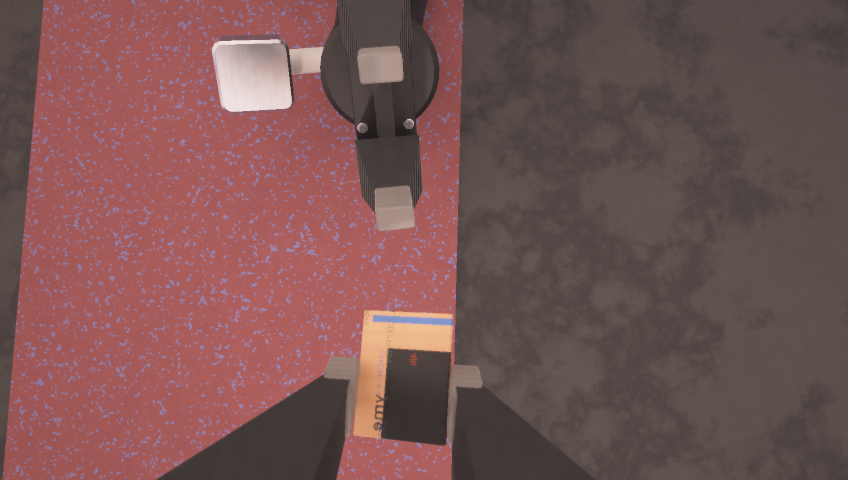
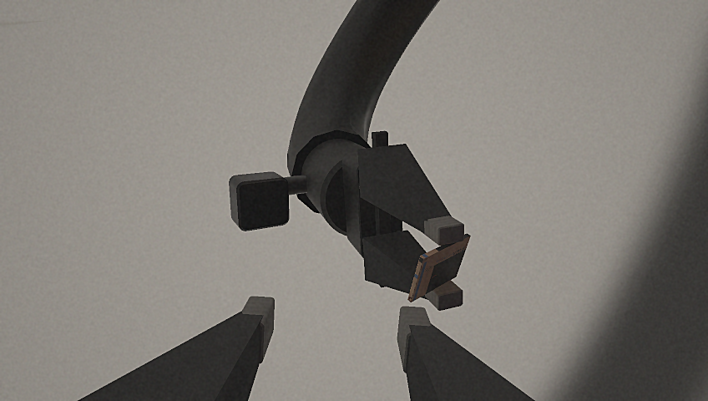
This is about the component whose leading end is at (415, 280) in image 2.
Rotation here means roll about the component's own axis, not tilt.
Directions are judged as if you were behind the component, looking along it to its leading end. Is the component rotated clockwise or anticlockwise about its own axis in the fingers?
Anticlockwise

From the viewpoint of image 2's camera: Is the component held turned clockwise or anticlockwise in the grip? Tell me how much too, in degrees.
Clockwise, 18°

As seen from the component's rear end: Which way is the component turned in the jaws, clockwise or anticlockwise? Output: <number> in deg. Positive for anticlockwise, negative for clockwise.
18

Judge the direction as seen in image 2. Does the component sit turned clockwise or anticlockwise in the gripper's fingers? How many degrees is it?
Clockwise, 18°
